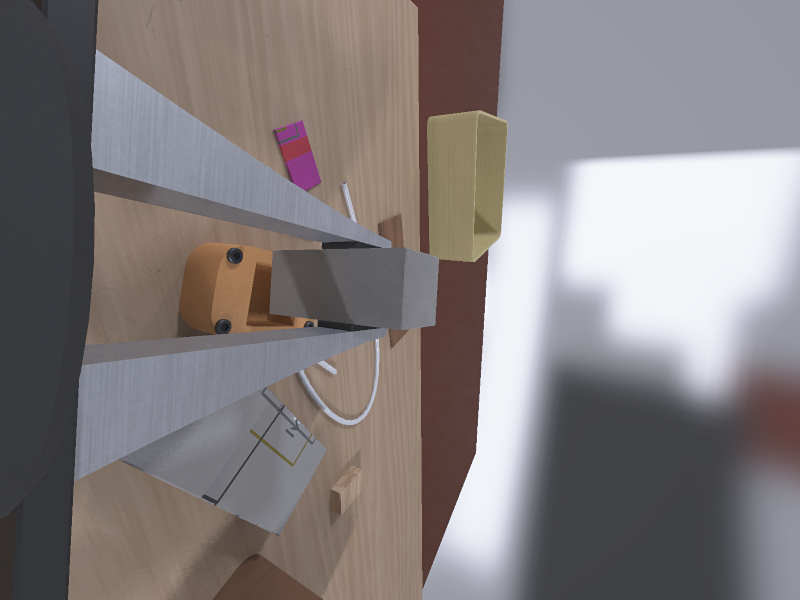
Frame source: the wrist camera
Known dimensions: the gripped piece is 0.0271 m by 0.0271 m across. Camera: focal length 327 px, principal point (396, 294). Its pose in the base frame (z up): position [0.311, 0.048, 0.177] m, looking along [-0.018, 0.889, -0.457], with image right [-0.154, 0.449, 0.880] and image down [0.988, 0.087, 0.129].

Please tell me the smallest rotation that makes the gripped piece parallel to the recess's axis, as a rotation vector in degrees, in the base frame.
[-3, 4, 0]
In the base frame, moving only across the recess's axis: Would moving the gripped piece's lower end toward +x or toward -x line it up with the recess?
+x
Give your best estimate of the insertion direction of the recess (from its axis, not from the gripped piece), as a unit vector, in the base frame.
[0.00, 0.00, -1.00]
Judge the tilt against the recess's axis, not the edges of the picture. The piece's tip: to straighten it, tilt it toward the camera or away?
Toward, by 4°.
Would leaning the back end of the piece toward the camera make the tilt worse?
Yes
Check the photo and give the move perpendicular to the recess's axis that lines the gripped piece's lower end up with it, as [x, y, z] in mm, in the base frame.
[7.3, -0.7, 0.0]
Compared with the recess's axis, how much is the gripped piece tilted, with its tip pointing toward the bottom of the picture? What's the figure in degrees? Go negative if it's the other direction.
4
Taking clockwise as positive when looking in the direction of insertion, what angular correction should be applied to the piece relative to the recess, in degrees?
4°
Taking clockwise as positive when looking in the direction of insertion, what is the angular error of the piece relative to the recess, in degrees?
-4°
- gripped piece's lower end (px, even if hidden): (294, 283)
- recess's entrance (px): (276, 296)
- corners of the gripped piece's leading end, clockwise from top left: (272, 251), (316, 258), (313, 311), (269, 312)
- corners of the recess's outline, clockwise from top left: (256, 261), (302, 271), (293, 326), (245, 326)
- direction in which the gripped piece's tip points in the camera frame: [-0.86, -0.05, 0.51]
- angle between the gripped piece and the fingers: 90°
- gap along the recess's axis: 9.4 mm
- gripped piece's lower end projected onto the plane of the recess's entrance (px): (280, 281)
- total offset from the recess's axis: 7.3 mm
